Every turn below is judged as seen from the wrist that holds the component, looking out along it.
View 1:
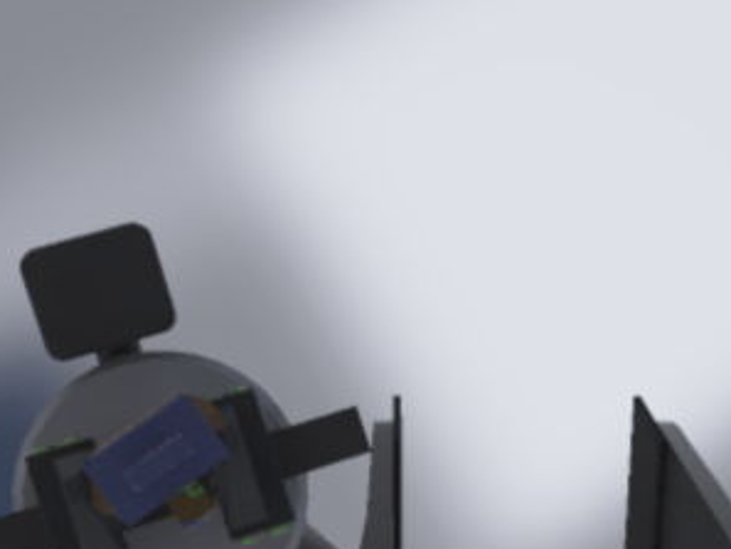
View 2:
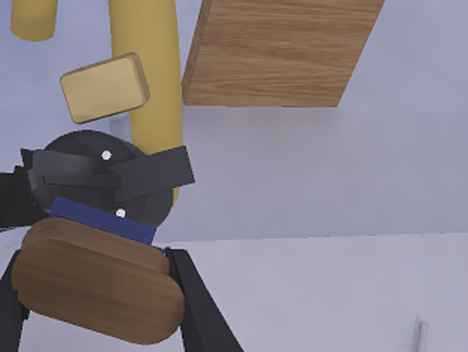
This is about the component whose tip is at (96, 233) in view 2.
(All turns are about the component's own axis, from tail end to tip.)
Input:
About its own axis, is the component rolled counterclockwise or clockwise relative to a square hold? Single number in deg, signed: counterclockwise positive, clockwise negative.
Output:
-18

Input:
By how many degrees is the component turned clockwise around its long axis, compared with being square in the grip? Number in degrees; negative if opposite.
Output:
18
